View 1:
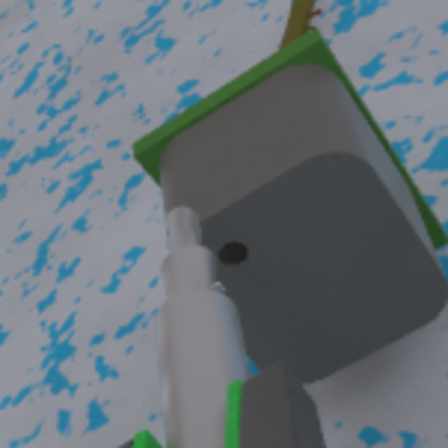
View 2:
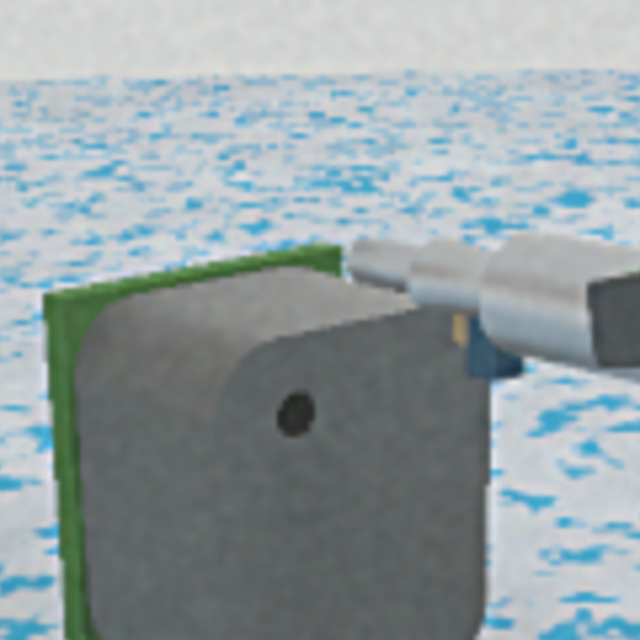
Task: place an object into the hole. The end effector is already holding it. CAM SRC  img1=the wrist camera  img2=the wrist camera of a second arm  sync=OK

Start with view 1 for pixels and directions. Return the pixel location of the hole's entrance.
(233, 254)
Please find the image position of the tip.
(181, 219)
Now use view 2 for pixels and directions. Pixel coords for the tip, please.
(364, 260)
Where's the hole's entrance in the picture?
(297, 415)
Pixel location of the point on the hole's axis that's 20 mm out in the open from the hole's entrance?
(404, 451)
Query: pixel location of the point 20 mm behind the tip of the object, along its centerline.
(485, 284)
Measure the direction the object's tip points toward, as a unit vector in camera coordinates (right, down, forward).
[-0.56, -0.28, 0.78]
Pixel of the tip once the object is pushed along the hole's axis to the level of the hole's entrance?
(300, 245)
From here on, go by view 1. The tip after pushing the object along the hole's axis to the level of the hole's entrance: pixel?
(176, 179)
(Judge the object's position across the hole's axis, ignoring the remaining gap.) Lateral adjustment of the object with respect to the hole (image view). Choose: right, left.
Right
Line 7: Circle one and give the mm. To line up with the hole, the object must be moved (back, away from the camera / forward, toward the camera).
Back, away from the camera, 18.4 mm
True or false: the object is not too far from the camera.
True
